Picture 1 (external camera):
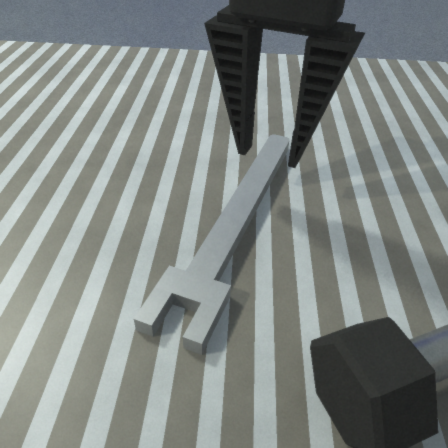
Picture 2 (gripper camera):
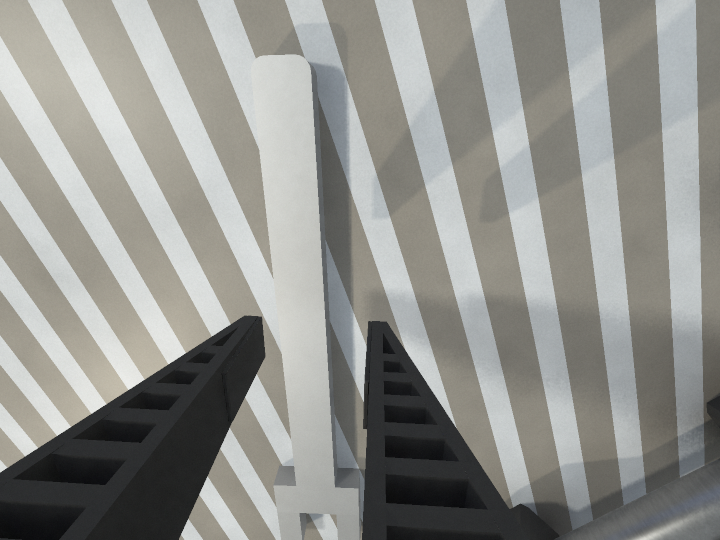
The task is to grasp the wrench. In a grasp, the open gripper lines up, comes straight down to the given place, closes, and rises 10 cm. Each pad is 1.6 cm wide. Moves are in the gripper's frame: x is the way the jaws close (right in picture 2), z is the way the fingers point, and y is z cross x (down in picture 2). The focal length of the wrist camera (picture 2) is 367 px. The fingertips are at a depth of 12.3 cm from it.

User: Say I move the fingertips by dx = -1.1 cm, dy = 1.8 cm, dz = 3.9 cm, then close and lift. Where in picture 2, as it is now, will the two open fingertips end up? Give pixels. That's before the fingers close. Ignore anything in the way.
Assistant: (268, 324) and (344, 327)

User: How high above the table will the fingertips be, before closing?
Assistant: 0.5 cm

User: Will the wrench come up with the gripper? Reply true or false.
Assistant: true

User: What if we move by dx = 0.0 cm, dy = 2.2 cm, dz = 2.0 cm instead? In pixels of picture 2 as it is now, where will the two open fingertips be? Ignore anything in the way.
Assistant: (282, 358) and (367, 362)

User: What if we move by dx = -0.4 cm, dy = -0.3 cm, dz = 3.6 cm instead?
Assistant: (280, 284) and (362, 288)

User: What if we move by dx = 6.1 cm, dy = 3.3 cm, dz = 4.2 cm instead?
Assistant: (424, 356) and (500, 359)
